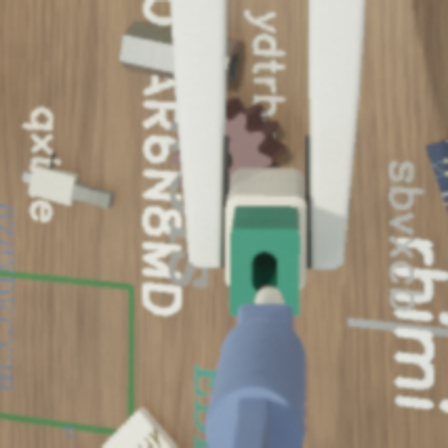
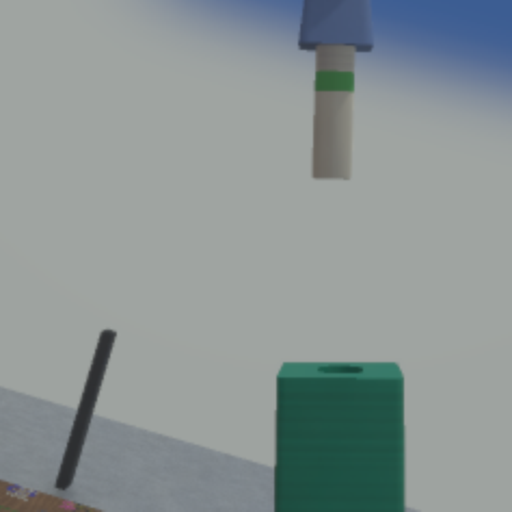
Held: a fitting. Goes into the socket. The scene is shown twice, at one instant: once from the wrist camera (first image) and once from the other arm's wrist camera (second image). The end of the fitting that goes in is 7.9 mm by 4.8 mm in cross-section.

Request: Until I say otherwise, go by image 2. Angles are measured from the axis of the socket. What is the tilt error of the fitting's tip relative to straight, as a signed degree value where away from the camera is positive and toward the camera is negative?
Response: +4°

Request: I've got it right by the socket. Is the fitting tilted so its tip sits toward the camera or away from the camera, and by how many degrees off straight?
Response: Tip away from the camera, 4°

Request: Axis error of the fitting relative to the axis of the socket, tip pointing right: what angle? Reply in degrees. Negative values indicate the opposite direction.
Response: -1

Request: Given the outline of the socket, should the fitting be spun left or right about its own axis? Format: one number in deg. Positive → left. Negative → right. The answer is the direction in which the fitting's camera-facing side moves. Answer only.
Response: +1

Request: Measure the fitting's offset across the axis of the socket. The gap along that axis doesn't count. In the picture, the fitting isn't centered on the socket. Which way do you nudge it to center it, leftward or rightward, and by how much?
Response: Rightward, 1 mm

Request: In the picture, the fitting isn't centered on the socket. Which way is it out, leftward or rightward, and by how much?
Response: Leftward, 1 mm
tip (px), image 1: (269, 309)
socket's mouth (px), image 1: (264, 272)
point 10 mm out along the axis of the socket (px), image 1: (263, 290)
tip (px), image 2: (331, 178)
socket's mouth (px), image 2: (340, 369)
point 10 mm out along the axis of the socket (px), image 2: (340, 278)
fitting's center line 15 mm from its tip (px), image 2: (335, 53)
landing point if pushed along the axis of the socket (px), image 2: (330, 370)
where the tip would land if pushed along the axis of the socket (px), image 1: (270, 269)
